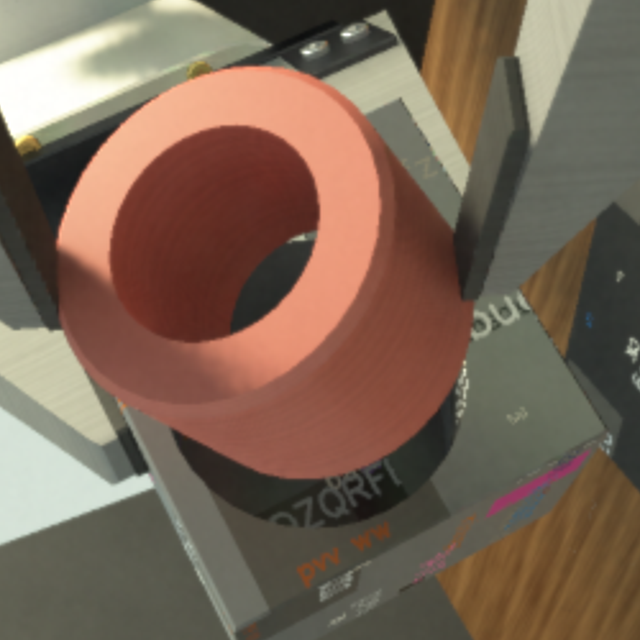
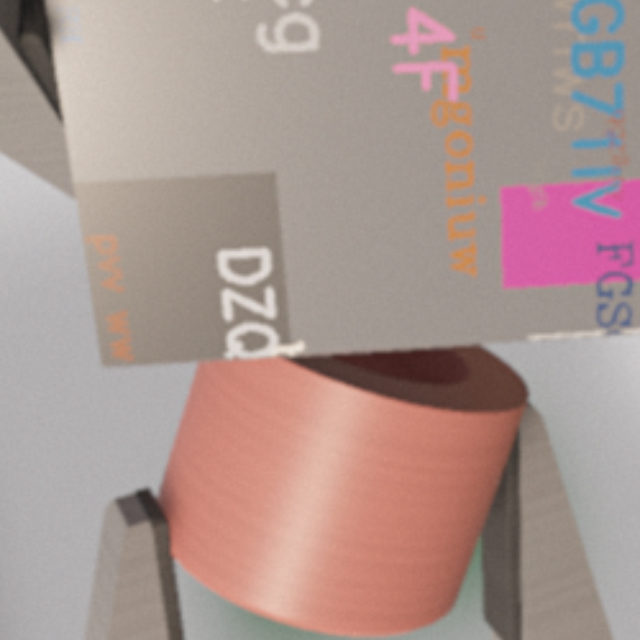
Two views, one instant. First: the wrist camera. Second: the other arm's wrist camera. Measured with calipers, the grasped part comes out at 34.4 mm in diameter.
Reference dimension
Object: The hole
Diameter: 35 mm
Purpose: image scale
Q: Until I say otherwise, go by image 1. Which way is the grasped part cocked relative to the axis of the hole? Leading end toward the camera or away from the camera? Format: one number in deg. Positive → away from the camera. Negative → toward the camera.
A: 2
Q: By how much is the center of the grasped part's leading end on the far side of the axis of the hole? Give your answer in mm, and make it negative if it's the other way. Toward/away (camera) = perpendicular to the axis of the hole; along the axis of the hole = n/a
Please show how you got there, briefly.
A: Image 1: leading end at [318, 320], hole at [315, 378]
Image 2: leading end at [376, 342], hole at [357, 226]
Let g be the gap along the axis, d the offset away from image 1's camera, and s the offset to the right in image 1
s ≈ 0.2 mm
In image 1 it looks 6.1 mm out along the axis: 0.32 g + 0.95 d = 6.1
In image 2 it looks 12.4 mm out along the axis: 0.93 g + 0.34 d - 0.18 s = 12.4
Solving: g = 12.6 mm, d = 2.2 mm
=> 2.2
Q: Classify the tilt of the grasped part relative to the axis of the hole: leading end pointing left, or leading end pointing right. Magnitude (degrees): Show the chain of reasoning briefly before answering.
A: Leading end at [318, 320]
20 mm back along its center line: [236, 251]
If it were straight, that would be at [321, 241]
The difference has a component of 85.4 px left
At about 10.8 px/mm, that's 85.4 / 10.8 = 7.9 mm
Its back end leans asin(7.9 / 20) = 23° that way, so its leading end points right
=> Right, 23°
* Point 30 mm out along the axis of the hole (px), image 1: [317, 274]
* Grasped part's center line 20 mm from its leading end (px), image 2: [320, 512]
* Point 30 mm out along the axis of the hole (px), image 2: [373, 473]
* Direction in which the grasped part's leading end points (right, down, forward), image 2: [0.32, -0.93, -0.17]
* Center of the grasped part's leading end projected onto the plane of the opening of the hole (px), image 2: [369, 232]
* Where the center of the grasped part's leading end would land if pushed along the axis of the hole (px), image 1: [317, 361]
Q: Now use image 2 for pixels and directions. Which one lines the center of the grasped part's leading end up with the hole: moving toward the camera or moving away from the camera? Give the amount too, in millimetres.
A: Away, 1.7 mm
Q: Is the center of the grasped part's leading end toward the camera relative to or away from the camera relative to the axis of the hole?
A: Toward
